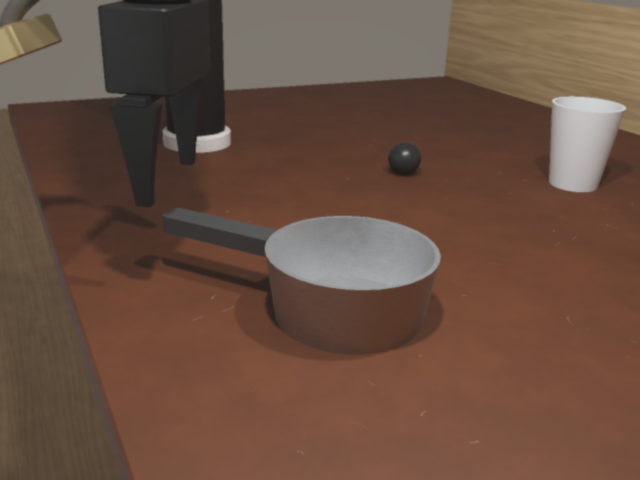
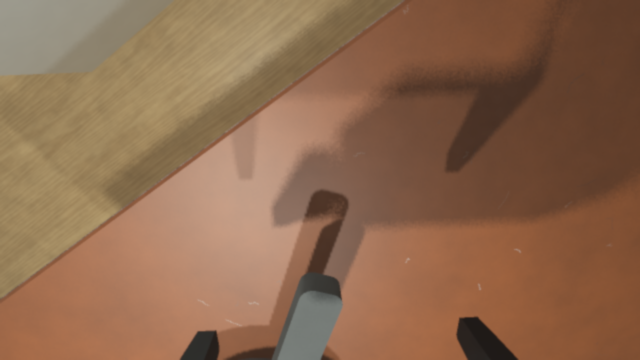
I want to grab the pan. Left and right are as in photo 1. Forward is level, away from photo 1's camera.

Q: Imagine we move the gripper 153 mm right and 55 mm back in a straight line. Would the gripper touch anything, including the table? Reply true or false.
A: false
